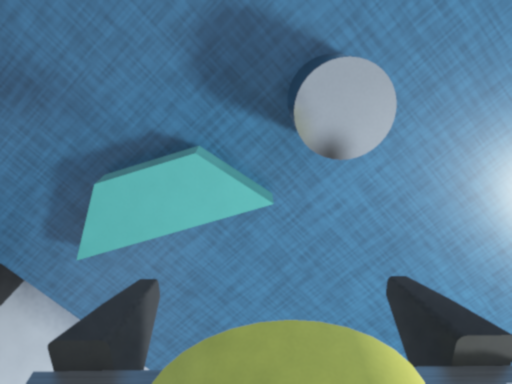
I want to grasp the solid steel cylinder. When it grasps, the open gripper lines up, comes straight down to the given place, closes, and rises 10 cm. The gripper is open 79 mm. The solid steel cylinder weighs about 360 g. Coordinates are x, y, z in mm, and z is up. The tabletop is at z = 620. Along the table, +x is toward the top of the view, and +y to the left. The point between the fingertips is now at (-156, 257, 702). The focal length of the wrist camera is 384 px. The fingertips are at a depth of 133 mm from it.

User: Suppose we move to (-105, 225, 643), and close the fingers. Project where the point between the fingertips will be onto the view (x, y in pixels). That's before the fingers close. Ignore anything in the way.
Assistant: (339, 108)

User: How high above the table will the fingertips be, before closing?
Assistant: 23 mm

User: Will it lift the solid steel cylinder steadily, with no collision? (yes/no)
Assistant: yes

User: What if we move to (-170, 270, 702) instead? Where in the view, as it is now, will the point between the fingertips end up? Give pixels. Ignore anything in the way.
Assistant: (236, 318)

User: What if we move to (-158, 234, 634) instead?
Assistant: (311, 210)

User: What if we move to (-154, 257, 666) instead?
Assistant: (268, 231)

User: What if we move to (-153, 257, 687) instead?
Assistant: (271, 255)
